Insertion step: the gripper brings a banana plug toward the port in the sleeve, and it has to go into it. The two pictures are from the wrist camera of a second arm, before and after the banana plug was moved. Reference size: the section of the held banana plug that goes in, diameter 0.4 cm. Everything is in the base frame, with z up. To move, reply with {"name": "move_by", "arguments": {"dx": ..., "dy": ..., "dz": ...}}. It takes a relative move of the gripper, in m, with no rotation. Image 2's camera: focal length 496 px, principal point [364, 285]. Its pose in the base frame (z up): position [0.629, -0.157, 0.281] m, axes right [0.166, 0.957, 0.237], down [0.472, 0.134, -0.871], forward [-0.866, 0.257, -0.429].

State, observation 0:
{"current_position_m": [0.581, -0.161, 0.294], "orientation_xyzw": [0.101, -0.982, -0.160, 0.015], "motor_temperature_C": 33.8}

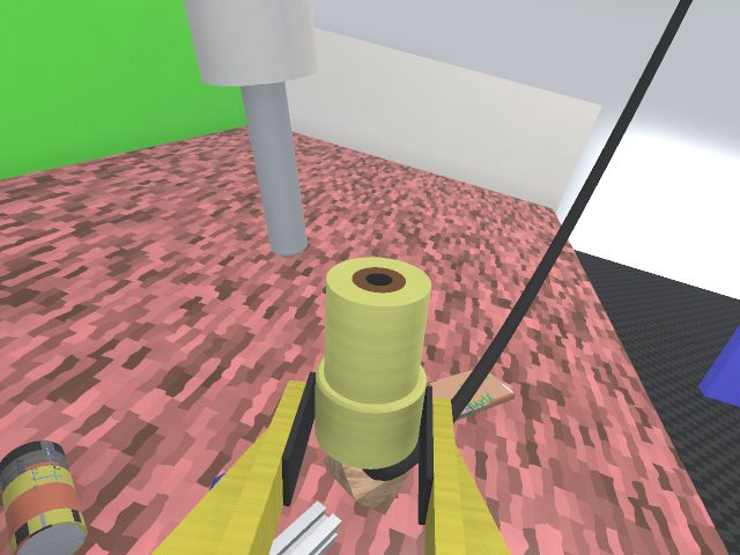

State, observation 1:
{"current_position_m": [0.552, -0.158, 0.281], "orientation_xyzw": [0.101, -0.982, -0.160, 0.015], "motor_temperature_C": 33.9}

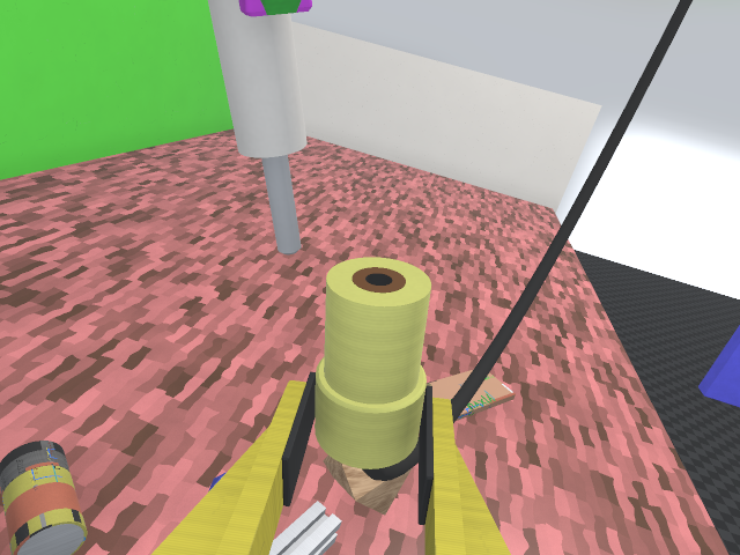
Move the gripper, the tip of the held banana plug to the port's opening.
{"name": "move_by", "arguments": {"dx": 0.008, "dy": 0.014, "dz": 0.001}}
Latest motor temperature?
33.9 C
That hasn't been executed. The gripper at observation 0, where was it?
[0.581, -0.161, 0.294]
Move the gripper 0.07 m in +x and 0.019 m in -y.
{"name": "move_by", "arguments": {"dx": 0.070, "dy": -0.019, "dz": 0.000}}
